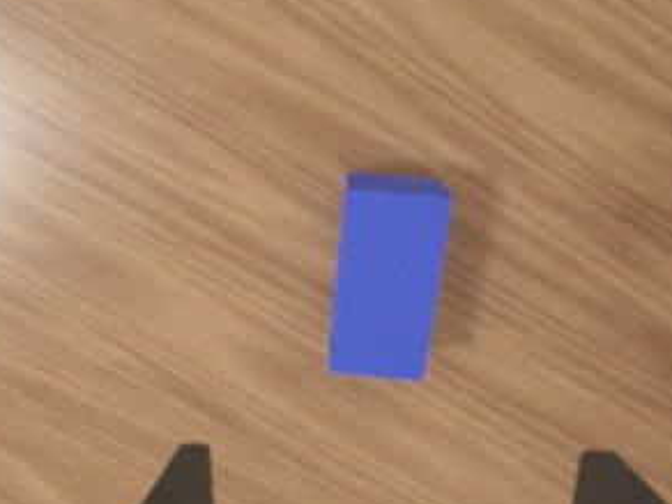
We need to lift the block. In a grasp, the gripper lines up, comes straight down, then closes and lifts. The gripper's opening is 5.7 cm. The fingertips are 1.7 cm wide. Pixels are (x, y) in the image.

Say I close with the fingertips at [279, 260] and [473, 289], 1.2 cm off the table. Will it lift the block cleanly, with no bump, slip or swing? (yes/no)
yes
